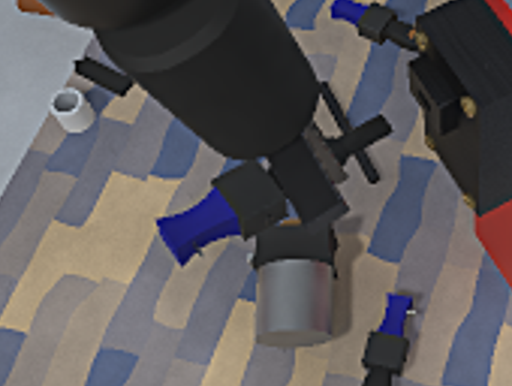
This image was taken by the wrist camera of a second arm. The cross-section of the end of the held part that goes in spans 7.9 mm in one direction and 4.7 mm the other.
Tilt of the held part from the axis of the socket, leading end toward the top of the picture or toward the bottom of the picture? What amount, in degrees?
2° up

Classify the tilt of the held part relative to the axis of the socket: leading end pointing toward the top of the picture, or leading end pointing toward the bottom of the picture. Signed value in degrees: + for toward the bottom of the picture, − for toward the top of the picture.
-2

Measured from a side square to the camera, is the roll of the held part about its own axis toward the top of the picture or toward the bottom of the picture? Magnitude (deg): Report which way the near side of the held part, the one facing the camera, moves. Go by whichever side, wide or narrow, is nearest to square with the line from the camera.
Can't tell exactly from this view: somewhere between 41° up and 17° down. I'd look again from closer, or from another side.

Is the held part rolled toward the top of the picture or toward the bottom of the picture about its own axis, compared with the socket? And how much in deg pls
Can't tell exactly from this view: somewhere between 29° up and 29° down. A closer look or another angle would help.

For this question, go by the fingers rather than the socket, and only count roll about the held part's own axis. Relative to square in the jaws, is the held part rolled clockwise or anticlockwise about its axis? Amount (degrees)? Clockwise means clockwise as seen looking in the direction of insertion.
Unclear from this view: probably between 18° clockwise and 41° anticlockwise. I'd look again from closer, or from another side.

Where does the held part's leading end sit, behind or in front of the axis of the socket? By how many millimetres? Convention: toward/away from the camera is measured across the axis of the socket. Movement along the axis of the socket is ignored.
Unclear from this view: somewhere between 11.0 mm in front and 7.0 mm behind. I'd look again from closer, or from another side.

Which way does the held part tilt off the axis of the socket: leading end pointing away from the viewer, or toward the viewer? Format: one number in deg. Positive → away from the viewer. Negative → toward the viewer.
+11

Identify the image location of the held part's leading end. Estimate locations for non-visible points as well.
[385, 123]

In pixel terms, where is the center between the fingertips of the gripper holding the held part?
[328, 164]

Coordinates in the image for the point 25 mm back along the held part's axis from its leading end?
[321, 159]

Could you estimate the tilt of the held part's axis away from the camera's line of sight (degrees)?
68

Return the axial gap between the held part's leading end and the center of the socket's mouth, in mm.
14.4

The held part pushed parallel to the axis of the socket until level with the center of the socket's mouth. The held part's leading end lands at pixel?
[423, 104]
